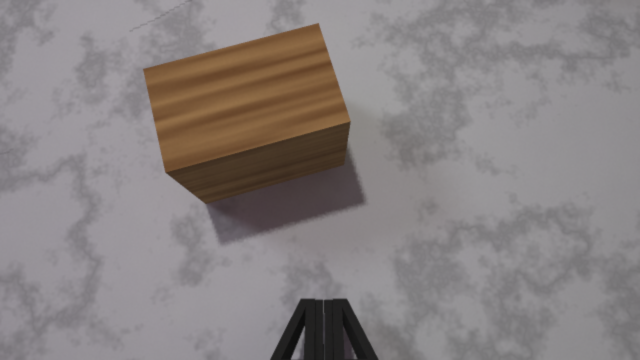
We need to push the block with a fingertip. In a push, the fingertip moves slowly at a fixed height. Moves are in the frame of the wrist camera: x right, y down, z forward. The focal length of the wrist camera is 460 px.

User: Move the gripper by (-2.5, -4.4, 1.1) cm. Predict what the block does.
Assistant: It slides, and turns clockwise by about 15° (seen from above).

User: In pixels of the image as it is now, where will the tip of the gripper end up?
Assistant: (249, 164)

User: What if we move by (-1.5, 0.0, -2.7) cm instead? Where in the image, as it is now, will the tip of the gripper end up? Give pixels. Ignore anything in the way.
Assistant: (265, 335)

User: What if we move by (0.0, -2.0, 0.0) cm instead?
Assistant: (323, 241)
